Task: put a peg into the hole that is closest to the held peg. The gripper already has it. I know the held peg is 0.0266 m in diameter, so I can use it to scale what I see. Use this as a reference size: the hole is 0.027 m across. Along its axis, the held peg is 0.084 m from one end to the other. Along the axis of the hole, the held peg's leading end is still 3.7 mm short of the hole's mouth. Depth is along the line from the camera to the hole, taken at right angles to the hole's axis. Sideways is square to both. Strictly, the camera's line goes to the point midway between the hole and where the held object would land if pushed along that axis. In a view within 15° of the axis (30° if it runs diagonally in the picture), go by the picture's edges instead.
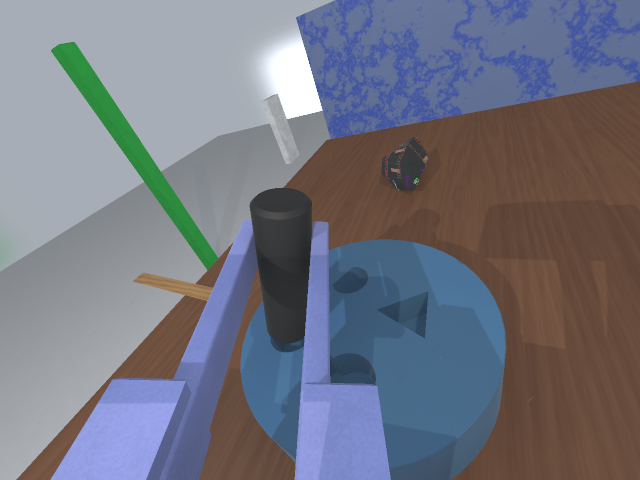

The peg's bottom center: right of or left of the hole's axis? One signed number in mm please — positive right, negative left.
-0.5

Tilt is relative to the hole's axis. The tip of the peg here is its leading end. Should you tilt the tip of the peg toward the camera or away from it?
toward

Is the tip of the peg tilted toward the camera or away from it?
away
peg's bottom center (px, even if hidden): (289, 326)
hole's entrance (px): (293, 330)
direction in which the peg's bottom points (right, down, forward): [-0.02, 0.81, 0.59]
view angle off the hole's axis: 43.4°
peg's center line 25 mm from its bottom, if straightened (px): (273, 297)
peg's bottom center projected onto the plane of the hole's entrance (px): (291, 329)
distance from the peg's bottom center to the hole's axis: 1.1 mm
